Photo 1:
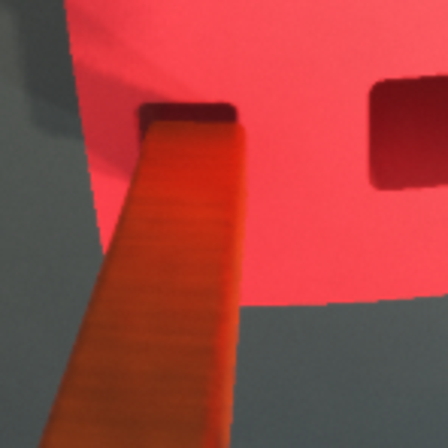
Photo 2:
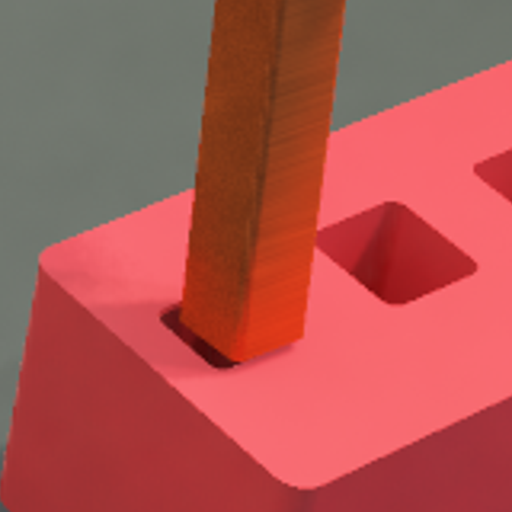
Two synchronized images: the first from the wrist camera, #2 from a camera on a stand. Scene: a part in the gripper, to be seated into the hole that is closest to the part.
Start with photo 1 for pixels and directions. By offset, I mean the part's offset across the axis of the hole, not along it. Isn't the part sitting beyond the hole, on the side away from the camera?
Yes
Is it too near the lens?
No
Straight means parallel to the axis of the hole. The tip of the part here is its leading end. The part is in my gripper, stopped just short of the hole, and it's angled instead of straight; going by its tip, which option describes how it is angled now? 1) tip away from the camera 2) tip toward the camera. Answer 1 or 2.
1
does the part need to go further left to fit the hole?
yes
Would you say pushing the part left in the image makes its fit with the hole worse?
No
